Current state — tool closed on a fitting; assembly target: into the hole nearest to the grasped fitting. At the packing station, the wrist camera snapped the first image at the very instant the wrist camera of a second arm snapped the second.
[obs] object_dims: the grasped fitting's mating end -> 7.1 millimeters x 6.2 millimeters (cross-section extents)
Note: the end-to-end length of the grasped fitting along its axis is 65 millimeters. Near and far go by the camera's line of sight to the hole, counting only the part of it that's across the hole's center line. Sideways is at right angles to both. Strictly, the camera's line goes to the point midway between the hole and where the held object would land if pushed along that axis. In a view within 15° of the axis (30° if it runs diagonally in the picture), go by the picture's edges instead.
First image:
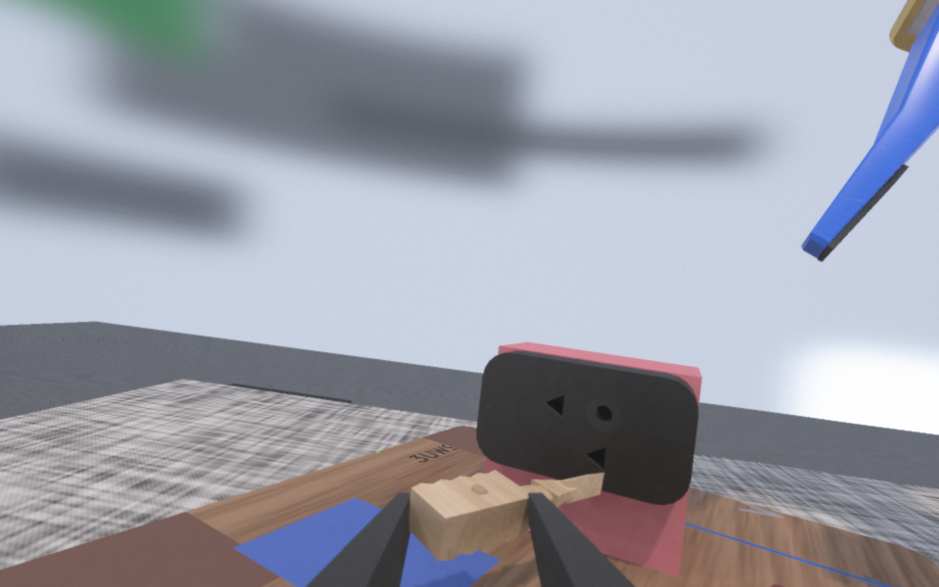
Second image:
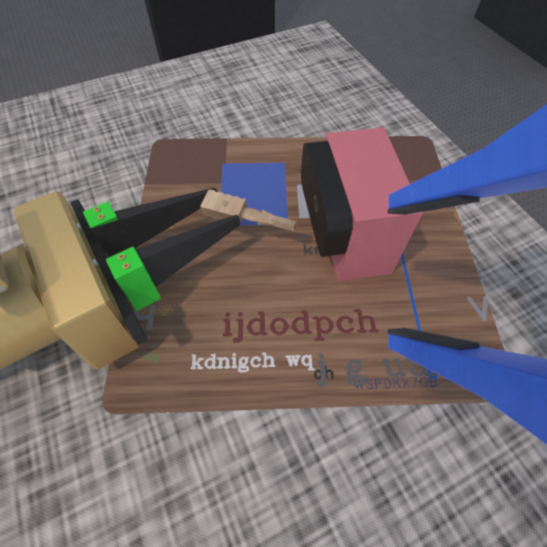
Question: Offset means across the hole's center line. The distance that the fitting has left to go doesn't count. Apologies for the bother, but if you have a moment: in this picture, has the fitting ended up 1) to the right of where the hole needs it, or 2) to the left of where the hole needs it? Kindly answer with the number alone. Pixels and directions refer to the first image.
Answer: 1

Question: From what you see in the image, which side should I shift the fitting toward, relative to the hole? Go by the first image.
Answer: The left

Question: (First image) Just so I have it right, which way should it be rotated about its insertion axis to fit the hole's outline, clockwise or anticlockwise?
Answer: Anticlockwise

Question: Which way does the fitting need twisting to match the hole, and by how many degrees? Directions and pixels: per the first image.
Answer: Counterclockwise, 5°

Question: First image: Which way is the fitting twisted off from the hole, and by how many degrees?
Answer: Clockwise, 5°

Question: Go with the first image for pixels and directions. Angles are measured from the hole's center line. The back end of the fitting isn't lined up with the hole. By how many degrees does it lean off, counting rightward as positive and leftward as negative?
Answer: -25°

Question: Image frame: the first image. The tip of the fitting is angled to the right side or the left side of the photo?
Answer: It is angled to the right side.

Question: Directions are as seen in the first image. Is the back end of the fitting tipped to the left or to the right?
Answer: left

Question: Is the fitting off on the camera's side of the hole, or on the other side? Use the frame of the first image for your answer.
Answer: the other side
